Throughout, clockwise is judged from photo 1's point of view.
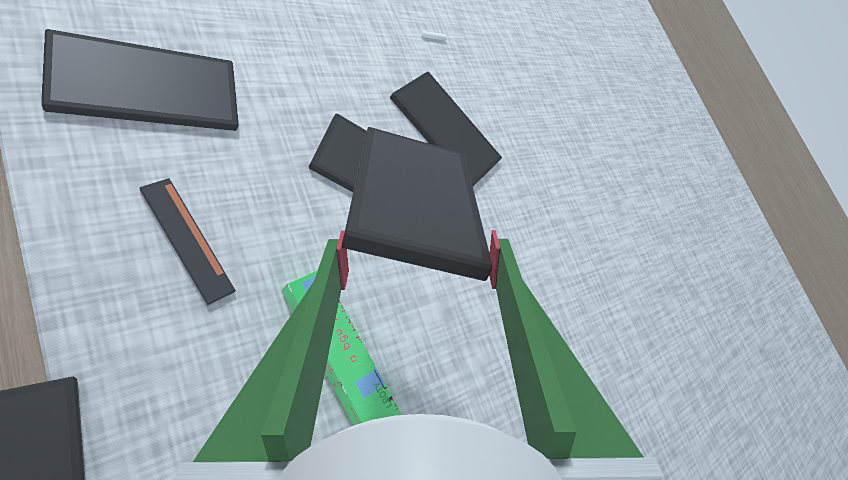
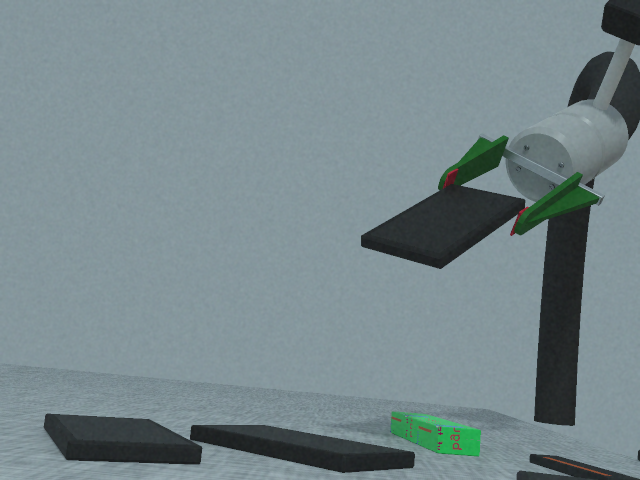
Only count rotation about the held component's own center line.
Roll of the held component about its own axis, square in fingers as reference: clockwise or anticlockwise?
clockwise
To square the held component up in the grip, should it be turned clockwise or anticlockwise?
anticlockwise
